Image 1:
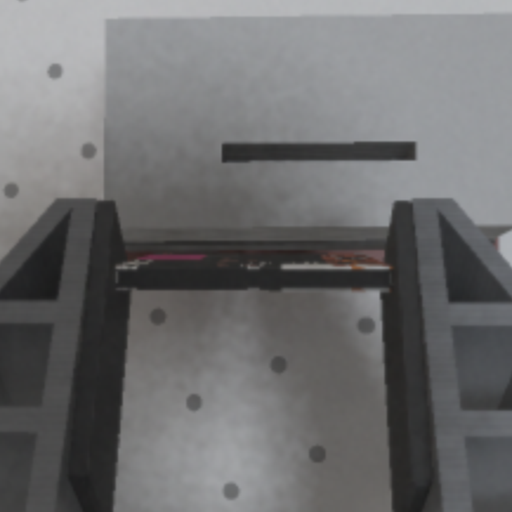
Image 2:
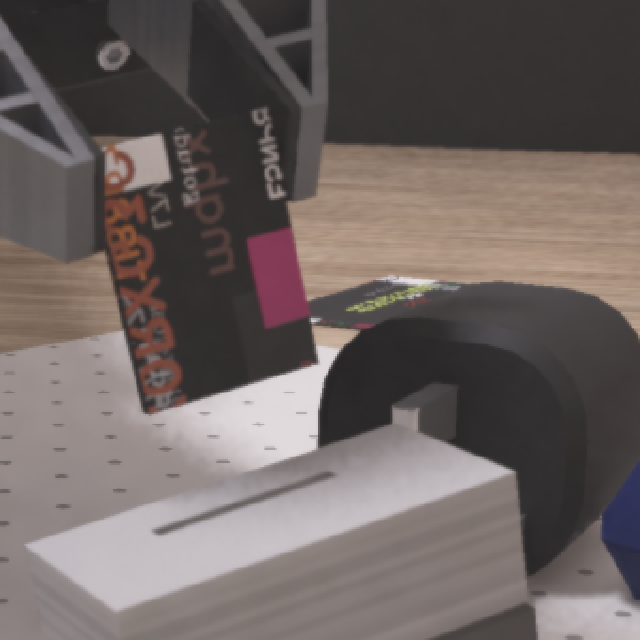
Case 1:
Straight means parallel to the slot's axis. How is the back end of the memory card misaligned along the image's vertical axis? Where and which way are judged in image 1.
Tilted down
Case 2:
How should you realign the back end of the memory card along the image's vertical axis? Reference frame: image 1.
Tilt it up
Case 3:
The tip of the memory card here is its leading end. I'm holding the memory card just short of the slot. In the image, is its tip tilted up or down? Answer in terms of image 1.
Up
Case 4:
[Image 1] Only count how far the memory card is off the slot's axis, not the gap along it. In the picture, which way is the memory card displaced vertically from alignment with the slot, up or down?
Down
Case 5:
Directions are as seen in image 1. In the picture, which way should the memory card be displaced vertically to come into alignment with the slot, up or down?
Up
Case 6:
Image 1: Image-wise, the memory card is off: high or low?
Low
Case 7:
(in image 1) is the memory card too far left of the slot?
yes
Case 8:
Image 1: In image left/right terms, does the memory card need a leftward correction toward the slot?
No
